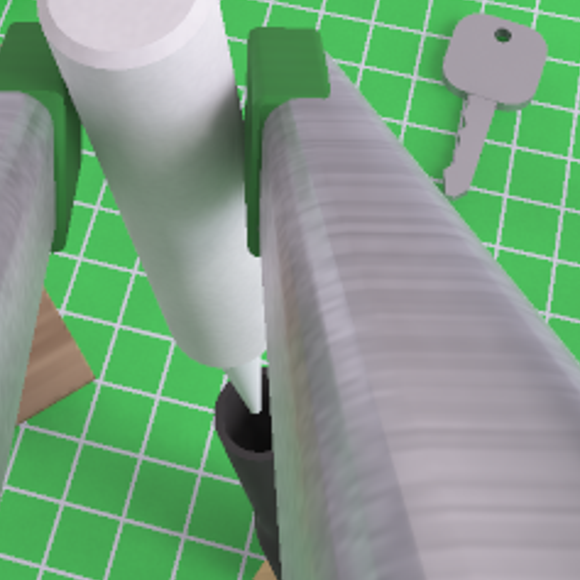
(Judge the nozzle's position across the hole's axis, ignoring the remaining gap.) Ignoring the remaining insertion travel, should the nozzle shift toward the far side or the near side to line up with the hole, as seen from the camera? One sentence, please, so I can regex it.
It should shift toward the far side.
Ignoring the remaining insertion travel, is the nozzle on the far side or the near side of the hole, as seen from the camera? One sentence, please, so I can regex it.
It is on the near side.
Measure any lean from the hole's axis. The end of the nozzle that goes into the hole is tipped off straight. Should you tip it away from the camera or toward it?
toward
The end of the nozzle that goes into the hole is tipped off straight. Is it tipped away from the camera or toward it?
away
